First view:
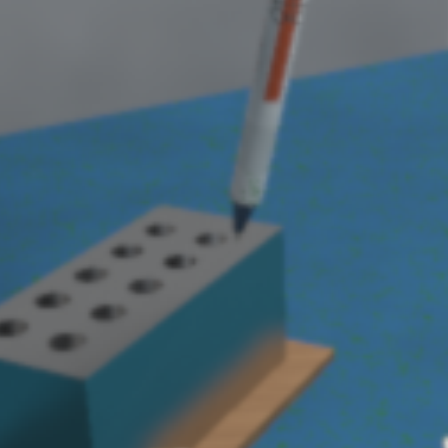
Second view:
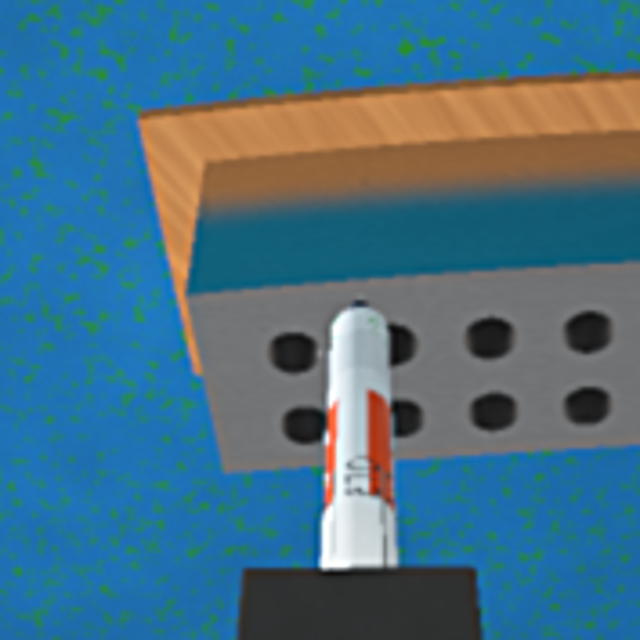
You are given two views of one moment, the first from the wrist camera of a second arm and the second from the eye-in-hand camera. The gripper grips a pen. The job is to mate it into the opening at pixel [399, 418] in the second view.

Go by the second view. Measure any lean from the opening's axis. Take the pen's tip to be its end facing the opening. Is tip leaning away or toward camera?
away

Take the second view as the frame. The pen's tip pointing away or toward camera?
away

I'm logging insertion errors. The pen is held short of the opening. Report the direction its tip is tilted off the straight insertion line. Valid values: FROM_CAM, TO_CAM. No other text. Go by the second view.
FROM_CAM

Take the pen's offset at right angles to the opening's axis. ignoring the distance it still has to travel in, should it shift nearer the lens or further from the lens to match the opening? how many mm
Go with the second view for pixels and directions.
further from the lens, 30 mm

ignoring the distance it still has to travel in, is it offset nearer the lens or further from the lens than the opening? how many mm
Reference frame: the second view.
nearer the lens, 30 mm

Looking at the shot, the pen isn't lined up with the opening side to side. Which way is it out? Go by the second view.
Left

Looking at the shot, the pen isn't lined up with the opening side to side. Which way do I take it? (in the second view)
Right

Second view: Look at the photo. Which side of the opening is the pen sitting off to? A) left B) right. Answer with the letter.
A
